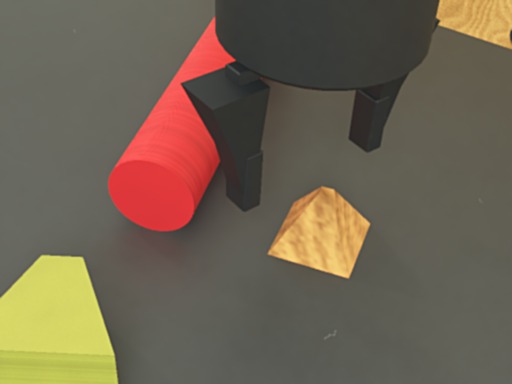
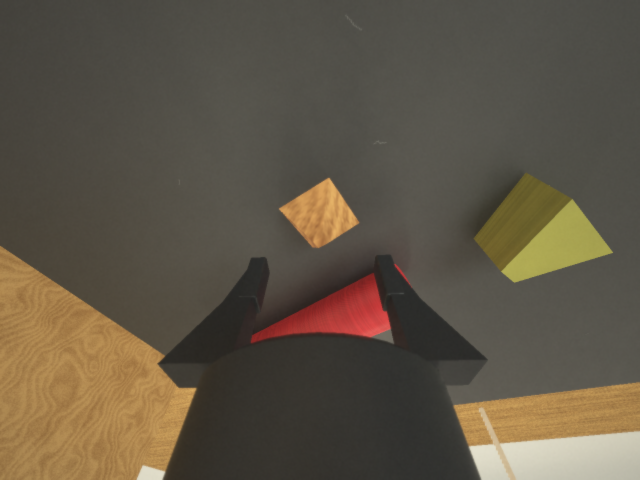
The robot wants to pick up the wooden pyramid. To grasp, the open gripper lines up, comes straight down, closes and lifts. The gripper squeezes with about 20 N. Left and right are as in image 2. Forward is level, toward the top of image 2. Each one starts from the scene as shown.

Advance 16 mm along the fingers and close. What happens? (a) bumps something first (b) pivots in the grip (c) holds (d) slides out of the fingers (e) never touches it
d

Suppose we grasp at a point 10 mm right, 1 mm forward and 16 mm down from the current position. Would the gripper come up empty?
Yes
